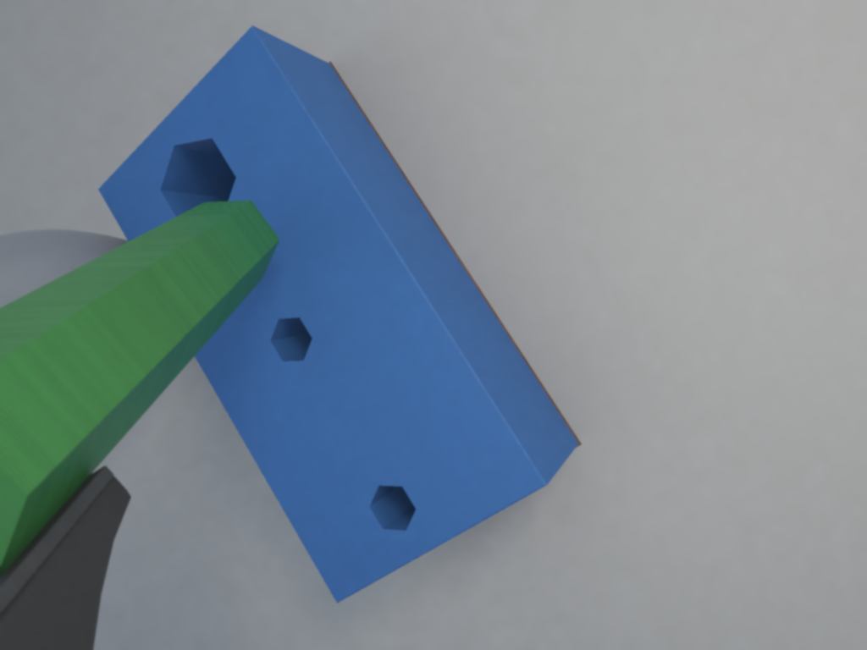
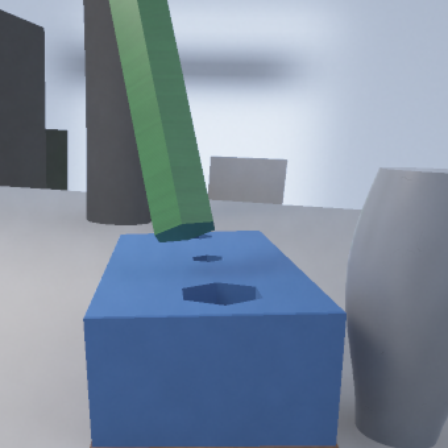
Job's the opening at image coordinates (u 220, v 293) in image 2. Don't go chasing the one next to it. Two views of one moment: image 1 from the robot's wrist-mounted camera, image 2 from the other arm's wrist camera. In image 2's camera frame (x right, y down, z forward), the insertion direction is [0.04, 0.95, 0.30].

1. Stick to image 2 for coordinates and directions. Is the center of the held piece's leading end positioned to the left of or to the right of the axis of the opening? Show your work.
Tip at (185, 232), opening at (220, 293)
Gap along the axis ≈ 14.5 mm
Pushed straight in, it lands at (185, 273)
Its miss has a component of 34.8 px left
Scale that way ≈ 3.07 px/mm
Offset = 34.8 / 3.07 = 11.3 mm
=> left
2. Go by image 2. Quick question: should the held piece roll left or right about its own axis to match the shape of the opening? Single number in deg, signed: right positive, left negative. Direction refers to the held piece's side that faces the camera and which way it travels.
5
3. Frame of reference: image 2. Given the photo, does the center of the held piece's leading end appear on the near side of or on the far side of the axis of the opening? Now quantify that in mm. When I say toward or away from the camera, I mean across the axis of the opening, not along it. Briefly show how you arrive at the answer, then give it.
Image 2: tip at (185, 232), opening at (220, 293)
Image 1: tip at (233, 241), opening at (197, 183)
Let g be the gap along the axis, d the offset away from image 2's camera, and s the offset to the right in image 2
s ≈ -11.3 mm
In image 2 it looks 20.8 mm out along the axis: 0.96 g + 0.26 d + 0.01 s = 20.8
In image 1 it looks 12.8 mm across the axis (down is positive): 0.77 d + 0.64 s = 12.8
Solving: g = 14.7 mm, d = 26.0 mm
=> 26.0 mm to the far side
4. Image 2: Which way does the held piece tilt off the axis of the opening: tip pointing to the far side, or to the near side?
near side
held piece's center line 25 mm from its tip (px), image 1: (202, 266)
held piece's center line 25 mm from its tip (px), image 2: (171, 164)
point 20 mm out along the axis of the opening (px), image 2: (221, 227)
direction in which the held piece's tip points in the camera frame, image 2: [0.18, 0.98, -0.13]
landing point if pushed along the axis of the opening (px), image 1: (268, 242)
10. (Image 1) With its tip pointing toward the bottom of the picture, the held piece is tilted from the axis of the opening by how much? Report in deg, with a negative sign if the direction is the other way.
-11
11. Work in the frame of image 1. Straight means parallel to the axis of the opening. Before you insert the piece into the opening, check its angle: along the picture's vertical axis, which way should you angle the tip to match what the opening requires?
Down
